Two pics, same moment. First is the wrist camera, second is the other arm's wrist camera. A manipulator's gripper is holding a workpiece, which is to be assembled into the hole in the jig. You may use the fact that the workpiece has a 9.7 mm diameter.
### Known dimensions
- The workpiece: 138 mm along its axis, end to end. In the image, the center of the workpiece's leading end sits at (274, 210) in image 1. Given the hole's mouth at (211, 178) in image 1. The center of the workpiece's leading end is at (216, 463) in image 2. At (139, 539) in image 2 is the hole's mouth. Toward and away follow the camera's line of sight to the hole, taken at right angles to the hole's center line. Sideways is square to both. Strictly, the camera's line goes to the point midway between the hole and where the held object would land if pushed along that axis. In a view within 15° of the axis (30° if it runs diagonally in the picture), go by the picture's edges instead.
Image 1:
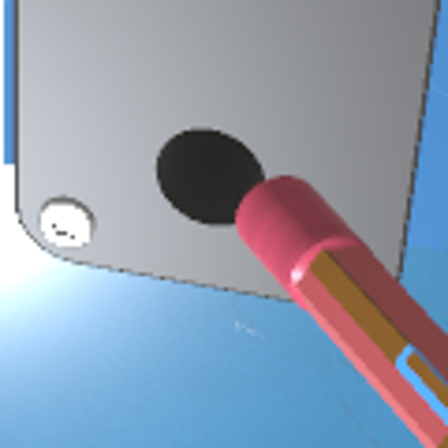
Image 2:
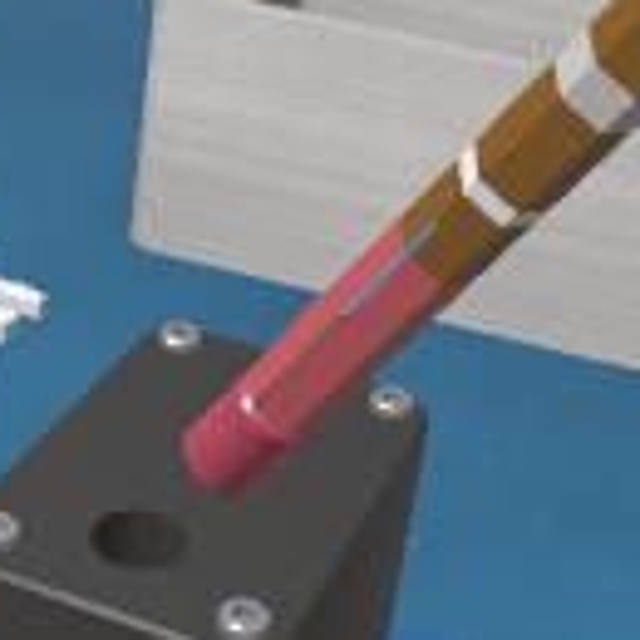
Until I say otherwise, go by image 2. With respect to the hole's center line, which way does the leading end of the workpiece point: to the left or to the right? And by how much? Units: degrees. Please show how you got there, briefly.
Leading end at (216, 463)
50 mm back along its center line: (487, 199)
If it were straight, that would be at (272, 48)
The difference has a component of 224.7 px to the right
At about 10.13 px/mm, that's 224.7 / 10.13 = 22.2 mm
Its back end leans asin(22.2 / 50) = 26° that way, so its leading end points to the left
Final answer: 26 deg left
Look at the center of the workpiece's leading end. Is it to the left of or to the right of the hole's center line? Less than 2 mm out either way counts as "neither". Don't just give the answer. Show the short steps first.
Leading end at (216, 463), hole at (139, 539)
Gap along the axis ≈ 11.5 mm
Pushed straight in, it lands at (205, 547)
Its miss has a component of 66.1 px to the right
Scale that way ≈ 8.71 px/mm
Offset = 66.1 / 8.71 = 7.6 mm
Final answer: right
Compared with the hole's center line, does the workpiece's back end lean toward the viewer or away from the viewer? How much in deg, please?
18 deg toward
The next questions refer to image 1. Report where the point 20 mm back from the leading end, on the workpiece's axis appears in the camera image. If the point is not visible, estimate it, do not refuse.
(368, 314)
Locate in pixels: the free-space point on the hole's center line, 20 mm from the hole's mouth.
(194, 250)
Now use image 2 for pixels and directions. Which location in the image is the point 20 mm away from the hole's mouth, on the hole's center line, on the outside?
(156, 390)
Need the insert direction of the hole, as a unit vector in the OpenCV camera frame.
[-0.12, 0.90, 0.42]
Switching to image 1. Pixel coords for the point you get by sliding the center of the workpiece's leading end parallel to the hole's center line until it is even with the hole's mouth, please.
(280, 171)
